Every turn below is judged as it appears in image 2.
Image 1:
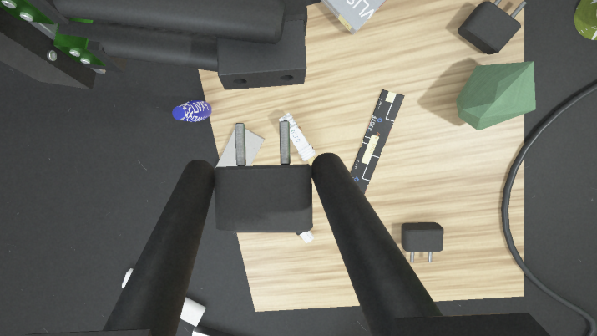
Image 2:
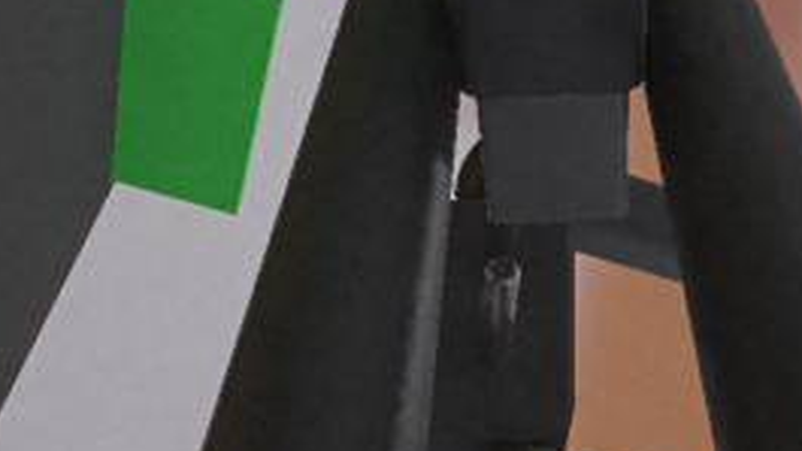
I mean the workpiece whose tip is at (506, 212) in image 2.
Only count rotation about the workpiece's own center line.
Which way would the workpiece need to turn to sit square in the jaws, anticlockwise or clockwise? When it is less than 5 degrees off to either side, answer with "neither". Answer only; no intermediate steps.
Anticlockwise
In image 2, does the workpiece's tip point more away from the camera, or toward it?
Toward
